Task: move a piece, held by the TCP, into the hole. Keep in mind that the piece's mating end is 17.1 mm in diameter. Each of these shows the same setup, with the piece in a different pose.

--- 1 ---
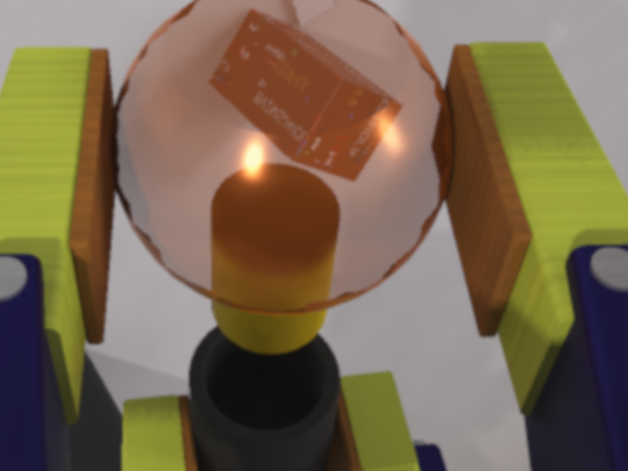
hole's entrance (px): (264, 373)
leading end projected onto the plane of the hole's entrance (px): (264, 373)

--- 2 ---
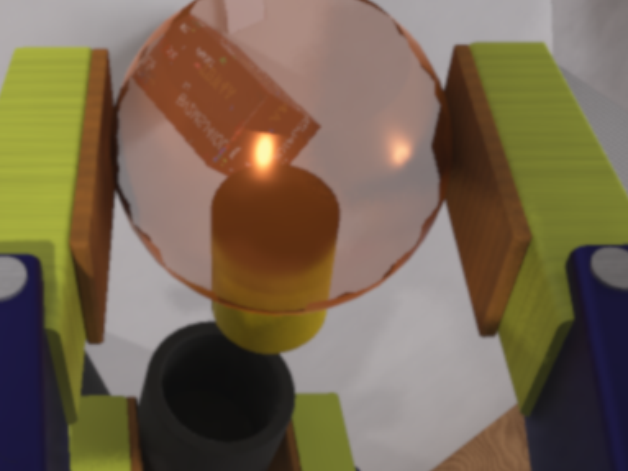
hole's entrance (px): (221, 384)
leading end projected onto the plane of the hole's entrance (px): (241, 377)

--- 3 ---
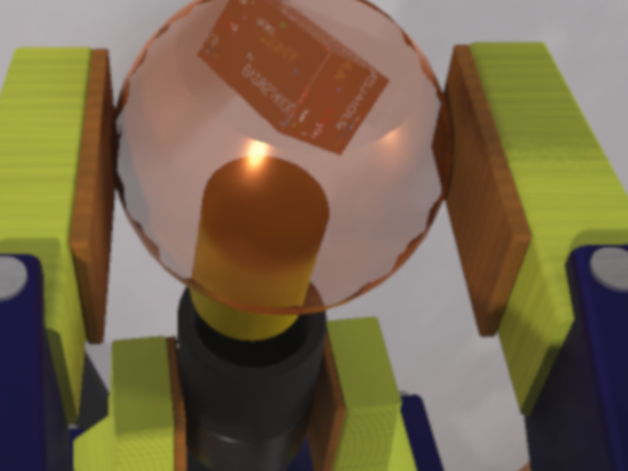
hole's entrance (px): (252, 313)
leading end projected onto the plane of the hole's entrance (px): (242, 339)

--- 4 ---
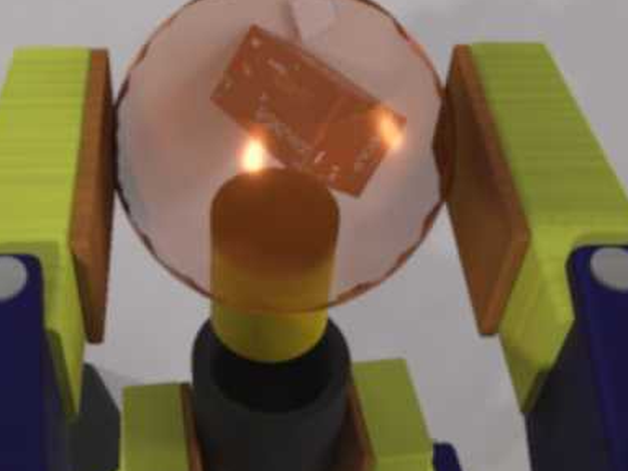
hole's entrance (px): (271, 355)
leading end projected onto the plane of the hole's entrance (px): (265, 354)

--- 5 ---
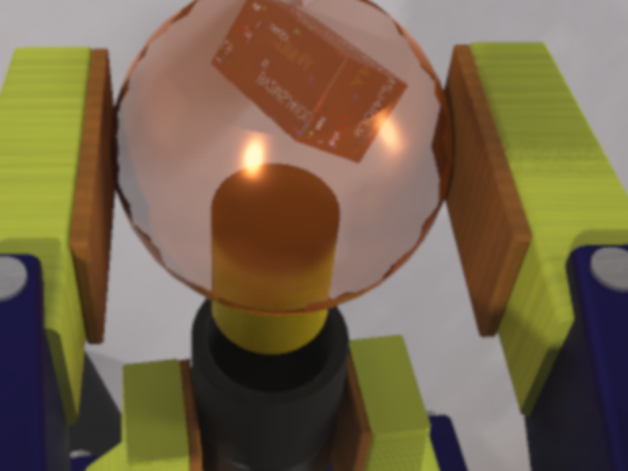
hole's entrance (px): (270, 334)
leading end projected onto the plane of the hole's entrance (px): (267, 338)

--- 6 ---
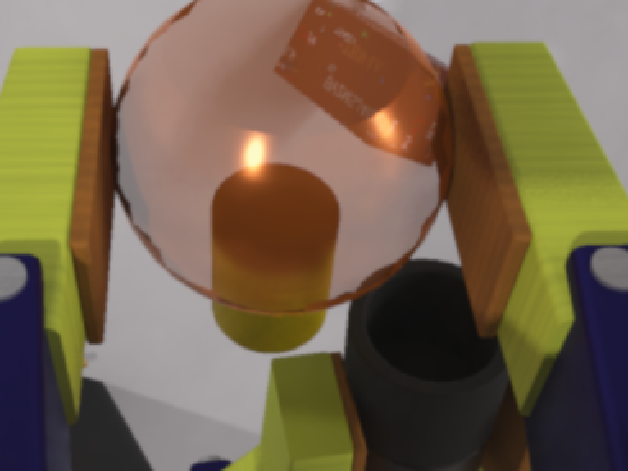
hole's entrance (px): (432, 322)
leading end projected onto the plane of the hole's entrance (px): (269, 311)

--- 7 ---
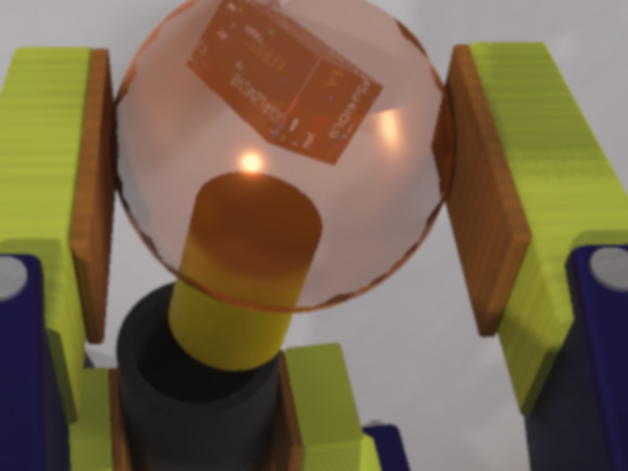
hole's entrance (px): (198, 343)
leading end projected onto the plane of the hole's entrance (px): (226, 349)
